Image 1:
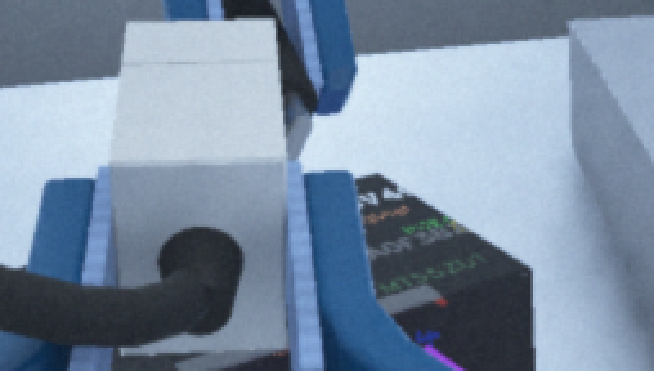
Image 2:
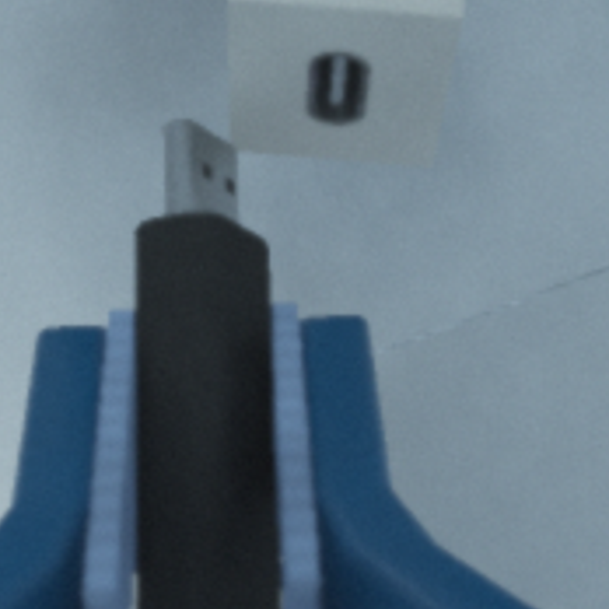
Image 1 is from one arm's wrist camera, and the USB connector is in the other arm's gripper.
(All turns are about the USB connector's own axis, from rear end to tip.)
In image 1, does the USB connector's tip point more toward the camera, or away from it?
toward
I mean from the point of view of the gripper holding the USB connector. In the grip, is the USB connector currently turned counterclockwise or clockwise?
counterclockwise
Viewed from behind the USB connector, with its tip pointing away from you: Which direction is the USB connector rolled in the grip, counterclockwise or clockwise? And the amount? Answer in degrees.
counterclockwise, 24.8 degrees
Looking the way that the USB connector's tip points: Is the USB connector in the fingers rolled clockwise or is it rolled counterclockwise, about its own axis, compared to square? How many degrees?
counterclockwise, 24.8 degrees
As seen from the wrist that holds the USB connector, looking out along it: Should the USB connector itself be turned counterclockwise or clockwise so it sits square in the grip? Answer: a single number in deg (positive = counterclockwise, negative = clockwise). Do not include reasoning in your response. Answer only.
-24.8
